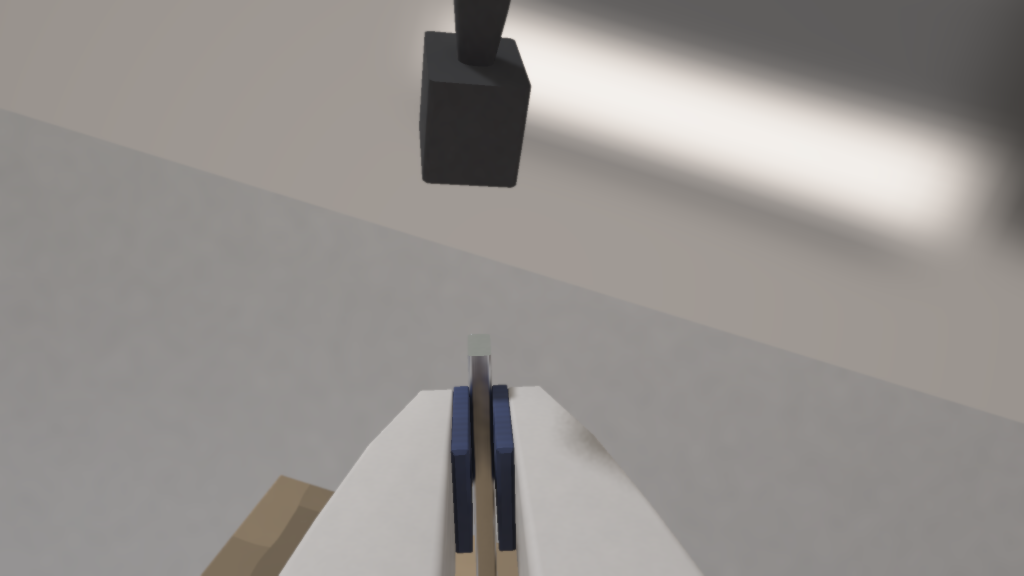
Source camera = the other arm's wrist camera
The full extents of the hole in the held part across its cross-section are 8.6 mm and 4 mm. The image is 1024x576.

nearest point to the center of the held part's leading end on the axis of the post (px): (472, 156)
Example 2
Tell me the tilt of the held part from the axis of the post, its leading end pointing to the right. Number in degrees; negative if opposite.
-7.3
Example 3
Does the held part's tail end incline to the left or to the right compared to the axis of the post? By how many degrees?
right, 7.3°
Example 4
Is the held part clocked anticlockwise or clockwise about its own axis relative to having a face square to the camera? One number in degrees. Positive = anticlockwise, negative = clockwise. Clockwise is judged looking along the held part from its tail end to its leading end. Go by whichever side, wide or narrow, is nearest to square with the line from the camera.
+7.1
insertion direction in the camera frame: [0.02, 0.94, 0.33]
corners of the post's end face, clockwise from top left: (467, 334), (489, 333), (491, 355), (467, 356)
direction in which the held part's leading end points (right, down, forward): [-0.13, 0.78, 0.61]
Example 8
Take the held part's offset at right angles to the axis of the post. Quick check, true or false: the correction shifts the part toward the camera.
True
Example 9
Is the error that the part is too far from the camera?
Yes
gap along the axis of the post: 27.9 mm
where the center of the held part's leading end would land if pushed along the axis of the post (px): (472, 341)
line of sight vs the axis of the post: 66.2°
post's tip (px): (479, 344)
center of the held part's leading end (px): (465, 155)
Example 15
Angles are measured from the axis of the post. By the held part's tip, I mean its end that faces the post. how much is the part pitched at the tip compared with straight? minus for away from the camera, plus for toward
-18.7°
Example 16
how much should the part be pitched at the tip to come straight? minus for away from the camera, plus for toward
+18.7°
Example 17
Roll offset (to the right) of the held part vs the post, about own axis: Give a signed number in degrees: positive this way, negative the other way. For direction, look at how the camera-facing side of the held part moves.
+5.1
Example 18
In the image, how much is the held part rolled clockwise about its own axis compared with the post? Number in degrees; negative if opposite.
-5.1
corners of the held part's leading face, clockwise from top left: (418, 125), (502, 130), (516, 189), (422, 184)
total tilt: 20.0°
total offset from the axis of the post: 1.6 mm
